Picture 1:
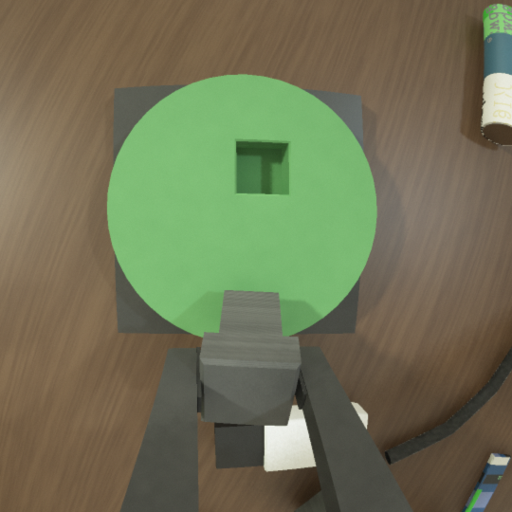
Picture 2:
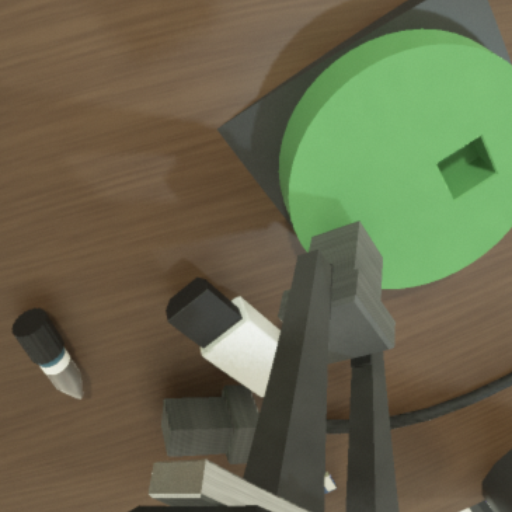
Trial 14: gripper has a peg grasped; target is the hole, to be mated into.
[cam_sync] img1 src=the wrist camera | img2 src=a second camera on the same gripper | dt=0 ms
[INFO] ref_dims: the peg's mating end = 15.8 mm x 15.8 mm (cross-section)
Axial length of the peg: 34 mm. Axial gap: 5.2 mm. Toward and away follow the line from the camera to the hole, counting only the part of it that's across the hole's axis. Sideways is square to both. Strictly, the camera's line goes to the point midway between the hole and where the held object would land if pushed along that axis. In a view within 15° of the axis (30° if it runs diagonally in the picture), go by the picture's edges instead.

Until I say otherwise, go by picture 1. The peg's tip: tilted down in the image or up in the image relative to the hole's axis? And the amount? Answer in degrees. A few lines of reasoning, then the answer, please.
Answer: Tip at (250, 312)
30 mm back along its center line: (247, 385)
If it were straight, that would be at (264, 346)
The difference has a component of 42.6 px down in the image
At about 3.96 px/mm, that's 42.6 / 3.96 = 10.8 mm
Its tail end leans asin(10.8 / 30) = 21° that way, so its tip points up in the image
=> Up, 21°
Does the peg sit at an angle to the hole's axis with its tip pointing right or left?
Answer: Right
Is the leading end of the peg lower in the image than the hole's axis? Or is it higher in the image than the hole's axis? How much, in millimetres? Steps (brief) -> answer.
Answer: Tip at (250, 312), hole at (263, 167)
Gap along the axis ≈ 5.2 mm
Pushed straight in, it lands at (248, 308)
Its miss has a component of 142.6 px down in the image
Scale that way ≈ 3.27 px/mm
Offset = 142.6 / 3.27 = 43.6 mm
=> Lower, 43.6 mm
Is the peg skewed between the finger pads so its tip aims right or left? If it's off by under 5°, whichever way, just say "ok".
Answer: Right
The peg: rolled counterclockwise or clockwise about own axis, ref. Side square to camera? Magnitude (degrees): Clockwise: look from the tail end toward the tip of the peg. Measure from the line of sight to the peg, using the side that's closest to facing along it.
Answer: Clockwise, 2°
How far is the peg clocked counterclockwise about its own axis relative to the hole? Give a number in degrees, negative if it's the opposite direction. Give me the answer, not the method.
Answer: 0
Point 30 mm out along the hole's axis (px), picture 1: (282, 152)
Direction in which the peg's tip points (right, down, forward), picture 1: [0.14, -0.55, 0.82]
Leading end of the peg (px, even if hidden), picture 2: (347, 246)
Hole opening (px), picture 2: (467, 169)
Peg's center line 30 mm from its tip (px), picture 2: (338, 323)
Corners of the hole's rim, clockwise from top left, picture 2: (436, 164), (481, 136), (496, 173), (454, 200)
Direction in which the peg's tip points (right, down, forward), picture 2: [0.07, -0.58, 0.81]
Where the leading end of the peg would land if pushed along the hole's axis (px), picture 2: (342, 236)
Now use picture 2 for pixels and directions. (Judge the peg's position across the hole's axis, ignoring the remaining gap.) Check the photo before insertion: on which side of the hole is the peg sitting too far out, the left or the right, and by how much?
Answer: The left, 43.3 mm
